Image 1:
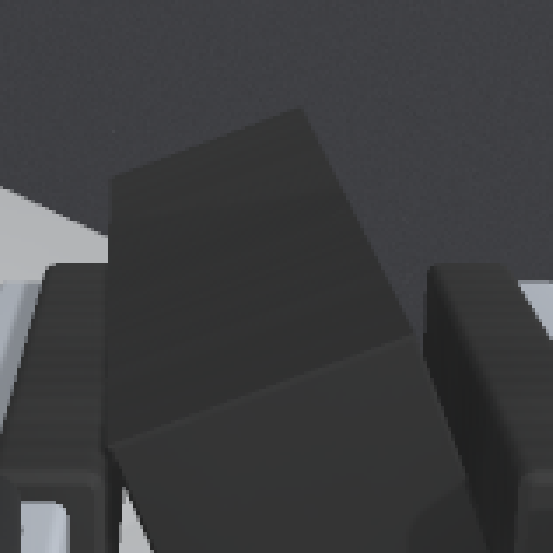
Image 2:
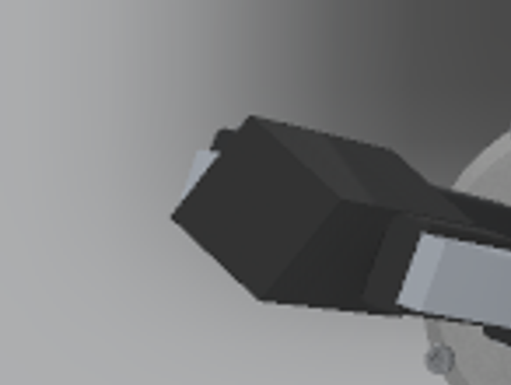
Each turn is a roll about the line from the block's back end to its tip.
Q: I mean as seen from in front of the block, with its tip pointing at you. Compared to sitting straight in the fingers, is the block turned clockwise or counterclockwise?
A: Clockwise
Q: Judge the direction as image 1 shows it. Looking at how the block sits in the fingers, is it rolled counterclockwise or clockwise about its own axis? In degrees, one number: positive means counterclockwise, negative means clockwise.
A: 21
